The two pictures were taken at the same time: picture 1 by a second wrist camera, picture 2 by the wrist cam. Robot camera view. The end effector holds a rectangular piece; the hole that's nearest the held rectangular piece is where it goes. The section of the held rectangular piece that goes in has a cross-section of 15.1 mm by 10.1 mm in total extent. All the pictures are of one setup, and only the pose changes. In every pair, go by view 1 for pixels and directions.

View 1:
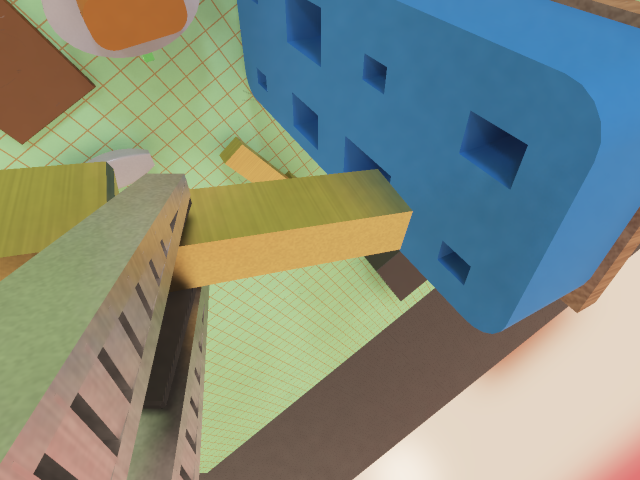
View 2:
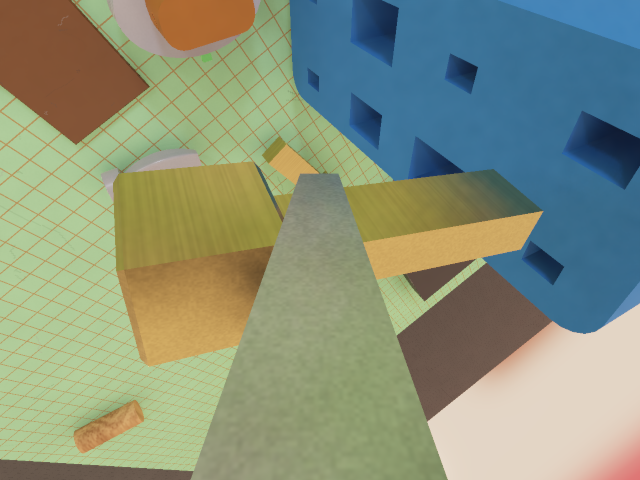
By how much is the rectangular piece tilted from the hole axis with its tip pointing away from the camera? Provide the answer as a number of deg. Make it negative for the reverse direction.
0.0
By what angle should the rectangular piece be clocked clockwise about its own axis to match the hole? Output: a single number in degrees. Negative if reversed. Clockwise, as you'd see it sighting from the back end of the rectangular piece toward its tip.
0.0
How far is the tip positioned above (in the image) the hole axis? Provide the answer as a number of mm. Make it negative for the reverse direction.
-4.3
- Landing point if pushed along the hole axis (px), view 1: (480, 173)
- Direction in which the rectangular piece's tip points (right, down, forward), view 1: [0.93, -0.15, 0.34]

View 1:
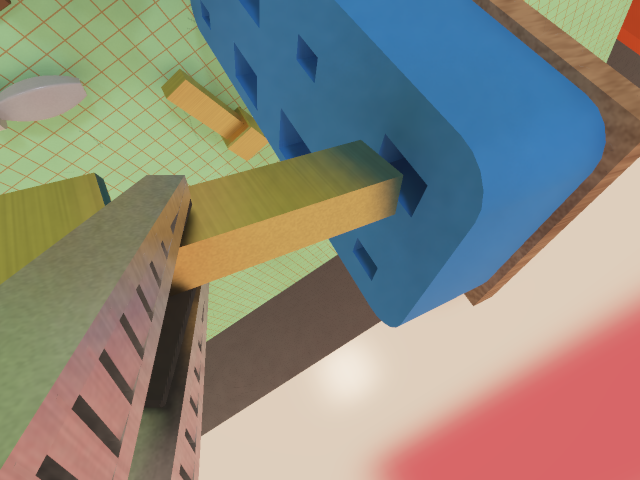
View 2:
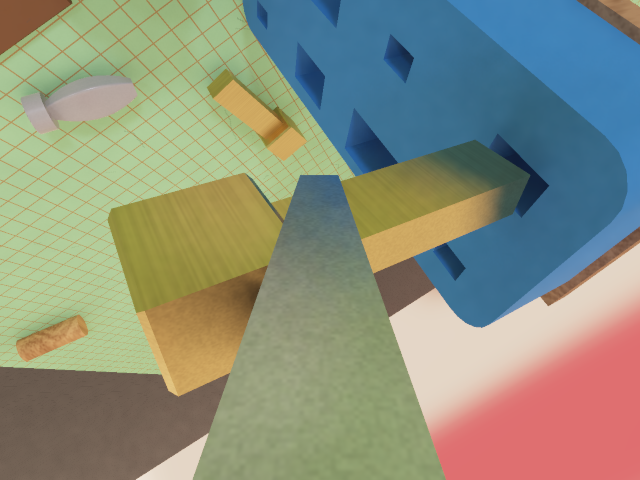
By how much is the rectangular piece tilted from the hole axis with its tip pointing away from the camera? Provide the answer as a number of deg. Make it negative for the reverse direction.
2.4
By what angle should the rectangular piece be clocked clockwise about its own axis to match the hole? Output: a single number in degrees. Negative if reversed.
13.9
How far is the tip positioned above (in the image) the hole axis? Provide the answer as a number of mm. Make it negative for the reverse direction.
1.4
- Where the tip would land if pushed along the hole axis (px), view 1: (400, 168)
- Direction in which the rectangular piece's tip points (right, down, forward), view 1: [0.87, -0.31, 0.39]

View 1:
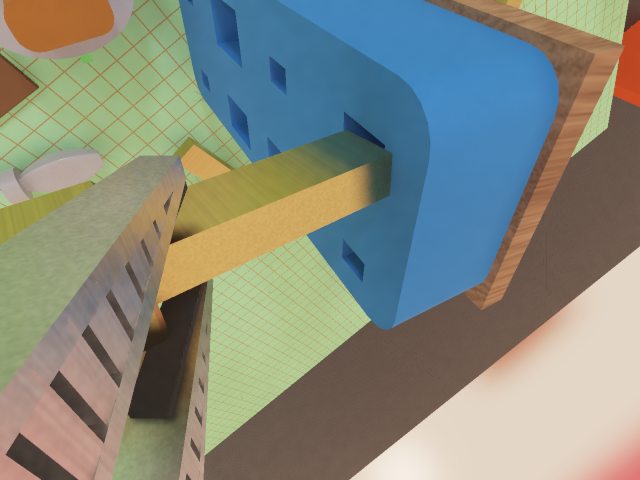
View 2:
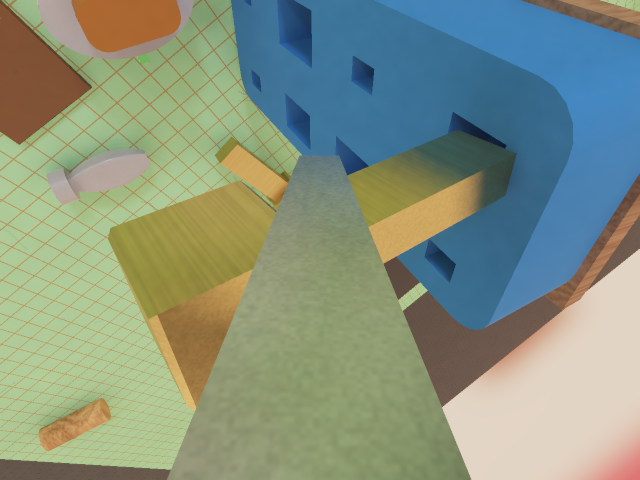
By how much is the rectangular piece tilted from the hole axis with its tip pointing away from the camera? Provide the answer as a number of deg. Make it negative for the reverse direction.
6.0
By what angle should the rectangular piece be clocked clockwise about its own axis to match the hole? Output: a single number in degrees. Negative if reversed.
6.5
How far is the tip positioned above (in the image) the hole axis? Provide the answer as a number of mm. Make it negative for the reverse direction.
-3.0
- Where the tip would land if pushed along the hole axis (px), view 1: (372, 160)
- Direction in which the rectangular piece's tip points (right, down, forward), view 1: [0.81, -0.39, 0.43]
